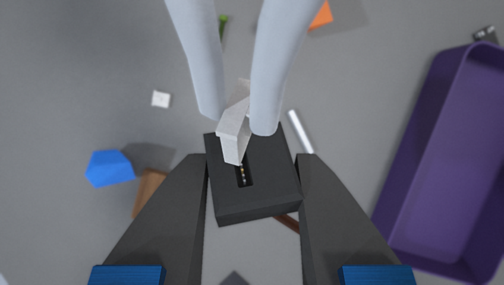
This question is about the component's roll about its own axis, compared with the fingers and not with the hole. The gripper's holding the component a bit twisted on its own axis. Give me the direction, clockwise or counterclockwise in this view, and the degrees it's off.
Counterclockwise, 4°
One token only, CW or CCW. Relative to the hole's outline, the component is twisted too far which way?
CW
